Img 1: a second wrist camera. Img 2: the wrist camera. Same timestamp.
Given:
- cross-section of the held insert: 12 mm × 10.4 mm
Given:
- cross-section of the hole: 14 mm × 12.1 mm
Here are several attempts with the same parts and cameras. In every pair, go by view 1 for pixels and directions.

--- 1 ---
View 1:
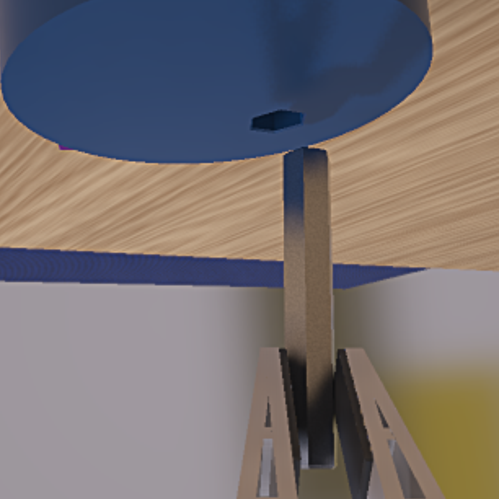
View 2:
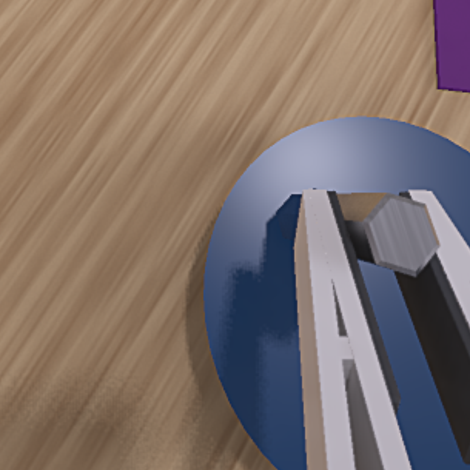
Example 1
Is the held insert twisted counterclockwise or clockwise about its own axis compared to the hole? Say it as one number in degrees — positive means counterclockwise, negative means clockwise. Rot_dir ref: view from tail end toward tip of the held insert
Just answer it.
14.6
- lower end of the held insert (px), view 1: [306, 155]
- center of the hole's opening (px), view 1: [277, 122]
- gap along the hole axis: 9.2 mm

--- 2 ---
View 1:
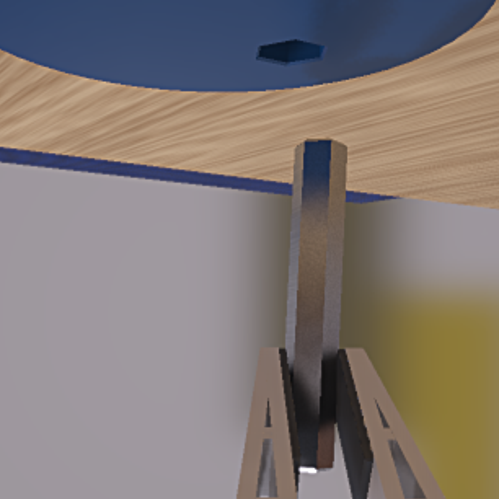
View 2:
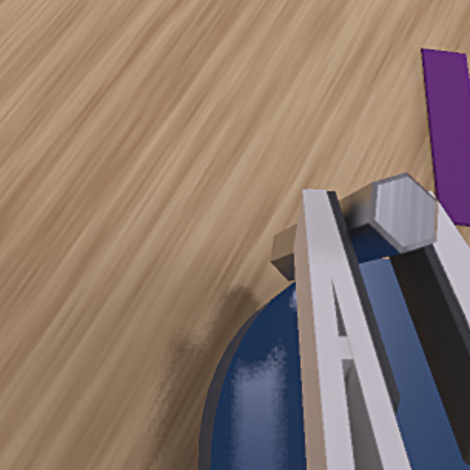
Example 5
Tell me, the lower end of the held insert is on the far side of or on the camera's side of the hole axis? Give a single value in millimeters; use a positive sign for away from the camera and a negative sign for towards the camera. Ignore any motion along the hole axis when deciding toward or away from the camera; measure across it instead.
26.0
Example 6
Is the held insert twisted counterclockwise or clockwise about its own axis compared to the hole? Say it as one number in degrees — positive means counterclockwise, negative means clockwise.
-14.2
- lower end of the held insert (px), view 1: [321, 144]
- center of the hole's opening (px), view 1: [291, 53]
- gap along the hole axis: 11.9 mm

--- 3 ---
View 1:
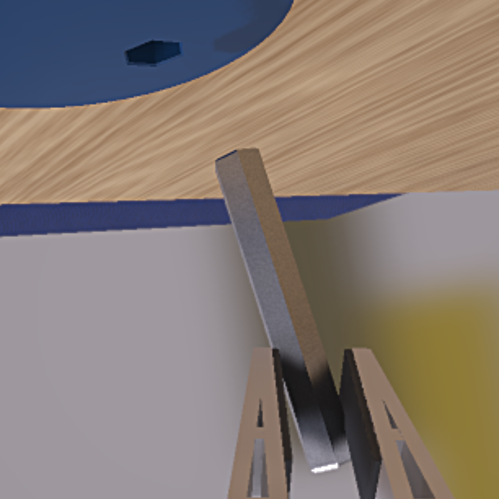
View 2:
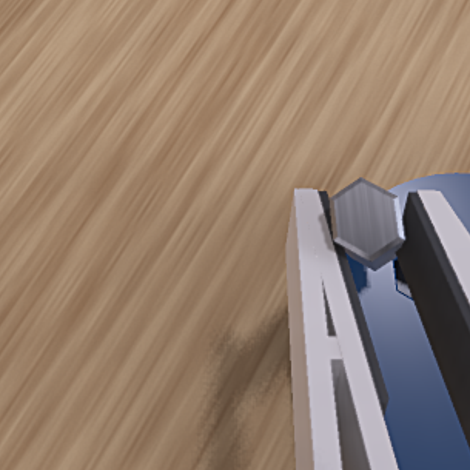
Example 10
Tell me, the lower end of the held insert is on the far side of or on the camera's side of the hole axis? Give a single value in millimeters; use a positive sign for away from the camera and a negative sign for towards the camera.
5.2
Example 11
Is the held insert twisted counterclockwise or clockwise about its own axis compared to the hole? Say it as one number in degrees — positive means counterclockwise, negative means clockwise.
0.0
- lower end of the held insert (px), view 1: [235, 156]
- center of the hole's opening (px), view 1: [154, 54]
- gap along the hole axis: 24.7 mm

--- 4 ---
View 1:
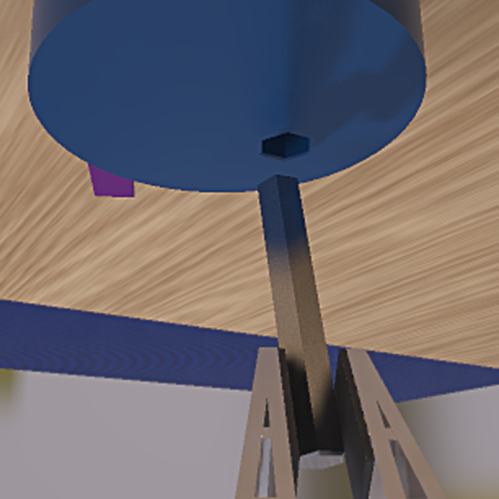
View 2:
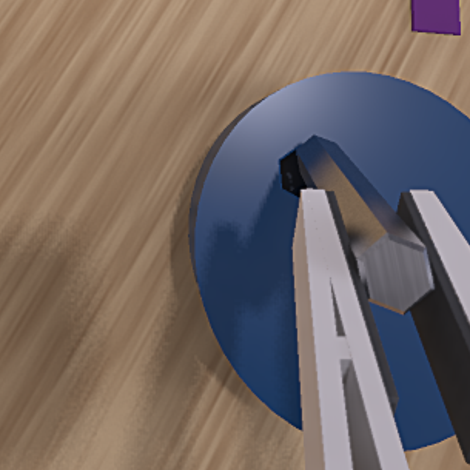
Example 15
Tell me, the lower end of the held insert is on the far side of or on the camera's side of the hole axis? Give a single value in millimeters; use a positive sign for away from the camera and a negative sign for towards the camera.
3.9
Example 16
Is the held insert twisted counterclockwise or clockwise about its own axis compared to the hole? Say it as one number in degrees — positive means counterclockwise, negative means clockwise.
7.9
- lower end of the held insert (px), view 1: [278, 186]
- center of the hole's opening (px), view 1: [286, 147]
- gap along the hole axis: 9.1 mm

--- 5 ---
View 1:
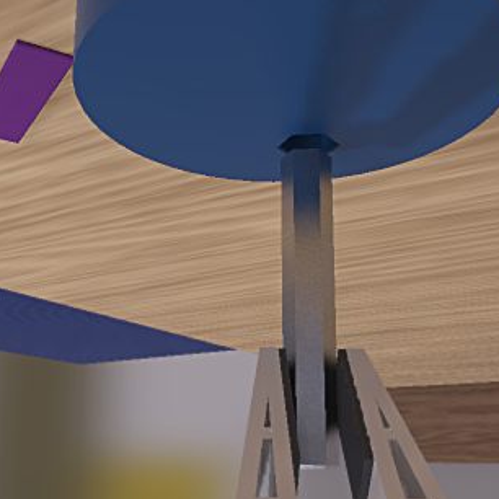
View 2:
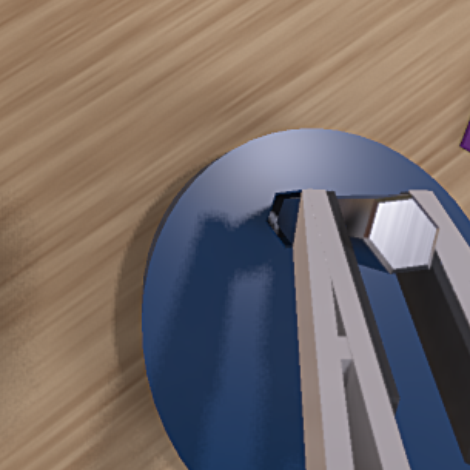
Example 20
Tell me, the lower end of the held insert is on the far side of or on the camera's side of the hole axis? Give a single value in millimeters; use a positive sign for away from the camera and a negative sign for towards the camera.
-0.4
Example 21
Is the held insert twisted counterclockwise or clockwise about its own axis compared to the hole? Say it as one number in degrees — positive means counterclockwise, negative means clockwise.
0.0
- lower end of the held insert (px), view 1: [305, 155]
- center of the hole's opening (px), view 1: [308, 146]
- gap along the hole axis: 2.4 mm

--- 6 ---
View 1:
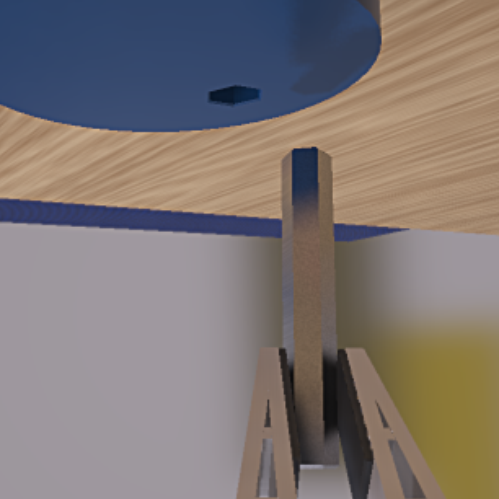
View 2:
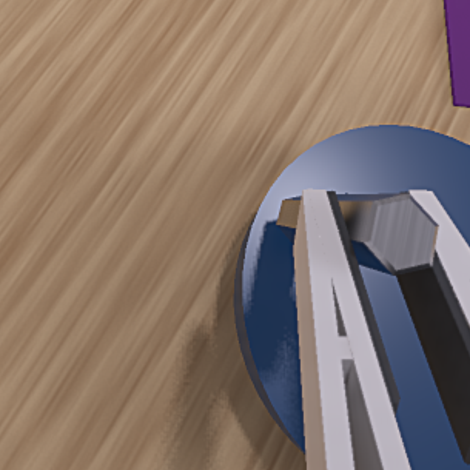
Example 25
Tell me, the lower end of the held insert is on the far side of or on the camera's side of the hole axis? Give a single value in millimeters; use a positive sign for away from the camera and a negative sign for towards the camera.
0.0
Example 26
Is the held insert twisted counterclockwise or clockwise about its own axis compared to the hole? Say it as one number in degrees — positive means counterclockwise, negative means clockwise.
-18.3
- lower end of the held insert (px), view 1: [306, 155]
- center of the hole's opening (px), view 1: [234, 96]
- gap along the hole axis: 15.7 mm
